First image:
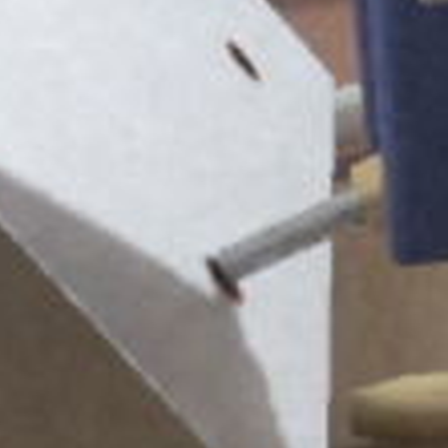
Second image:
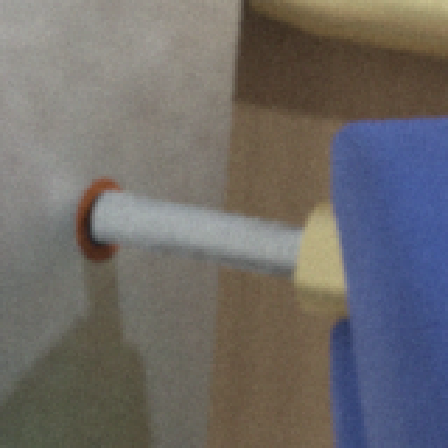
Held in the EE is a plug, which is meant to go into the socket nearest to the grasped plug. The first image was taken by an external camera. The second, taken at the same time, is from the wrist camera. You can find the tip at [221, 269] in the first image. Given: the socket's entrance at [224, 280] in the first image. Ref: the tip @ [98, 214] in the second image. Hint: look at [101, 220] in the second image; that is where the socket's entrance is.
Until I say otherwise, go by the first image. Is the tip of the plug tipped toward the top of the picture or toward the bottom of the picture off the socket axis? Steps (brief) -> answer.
Tip at [221, 269]
10 mm back along its center line: [302, 231]
If it were straight, that would be at [292, 214]
The difference has a component of 20.0 px toward the bottom of the picture
At about 9.29 px/mm, that's 20.0 / 9.29 = 2.2 mm
Its back end leans asin(2.2 / 10) = 13° that way, so its tip points toward the top of the picture
Final answer: up
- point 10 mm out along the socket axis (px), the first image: [295, 225]
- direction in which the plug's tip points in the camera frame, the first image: [-0.85, 0.37, 0.37]
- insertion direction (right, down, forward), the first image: [-0.74, 0.56, 0.37]
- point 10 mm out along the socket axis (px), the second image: [206, 233]
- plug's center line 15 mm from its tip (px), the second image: [277, 249]
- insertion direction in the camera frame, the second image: [-0.80, -0.10, 0.60]
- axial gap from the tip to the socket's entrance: 0.5 mm
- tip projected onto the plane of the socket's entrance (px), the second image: [93, 214]
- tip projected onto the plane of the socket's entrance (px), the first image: [217, 271]
